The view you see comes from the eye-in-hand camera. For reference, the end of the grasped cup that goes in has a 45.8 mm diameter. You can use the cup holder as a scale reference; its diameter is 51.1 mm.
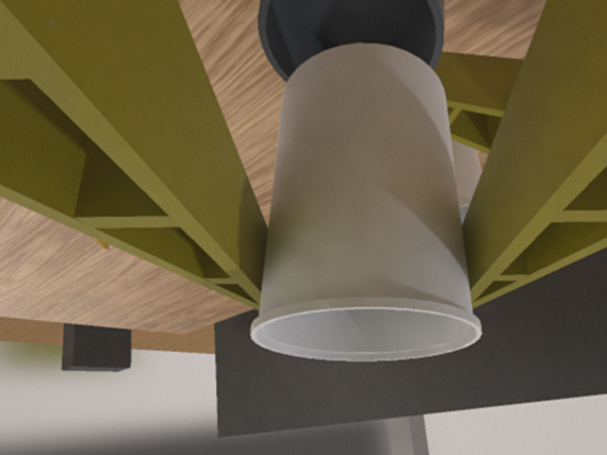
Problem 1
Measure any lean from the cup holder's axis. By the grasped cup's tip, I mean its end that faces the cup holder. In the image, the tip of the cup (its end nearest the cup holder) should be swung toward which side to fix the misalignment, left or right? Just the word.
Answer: right
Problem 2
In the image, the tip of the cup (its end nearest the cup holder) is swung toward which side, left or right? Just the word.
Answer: left
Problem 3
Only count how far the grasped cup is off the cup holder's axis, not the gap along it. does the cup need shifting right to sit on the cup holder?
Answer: no
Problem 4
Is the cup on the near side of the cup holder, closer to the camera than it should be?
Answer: Yes
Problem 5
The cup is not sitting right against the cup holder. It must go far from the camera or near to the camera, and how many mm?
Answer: Far from the camera, by 2.2 mm.
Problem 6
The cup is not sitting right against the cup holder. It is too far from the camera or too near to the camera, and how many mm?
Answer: Too near to the camera, by 2.2 mm.
